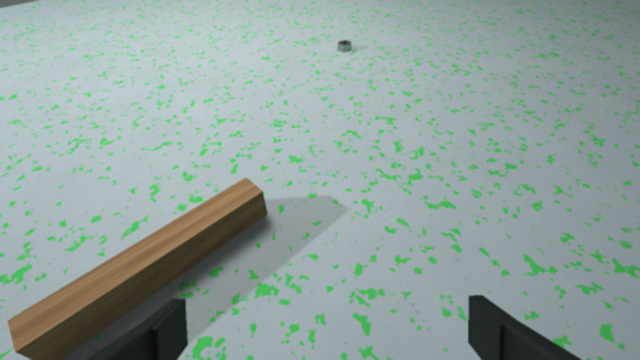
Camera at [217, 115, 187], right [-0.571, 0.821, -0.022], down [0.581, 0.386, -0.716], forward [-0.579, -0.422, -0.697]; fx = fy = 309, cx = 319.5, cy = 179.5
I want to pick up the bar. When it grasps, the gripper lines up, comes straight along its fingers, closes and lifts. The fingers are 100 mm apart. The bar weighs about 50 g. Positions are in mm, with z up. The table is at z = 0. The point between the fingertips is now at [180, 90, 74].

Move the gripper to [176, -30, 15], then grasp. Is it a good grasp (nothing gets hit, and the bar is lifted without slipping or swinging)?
Yes

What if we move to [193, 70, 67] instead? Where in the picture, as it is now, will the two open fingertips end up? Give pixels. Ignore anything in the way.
[131, 326] and [396, 324]

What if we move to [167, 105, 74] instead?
[243, 315] and [522, 312]

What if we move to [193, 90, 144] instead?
[2, 225] and [572, 217]

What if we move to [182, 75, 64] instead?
[167, 312] and [419, 310]

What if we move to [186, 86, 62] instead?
[178, 341] and [442, 338]

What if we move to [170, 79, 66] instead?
[196, 292] and [440, 289]

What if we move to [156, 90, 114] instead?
[210, 205] and [531, 200]
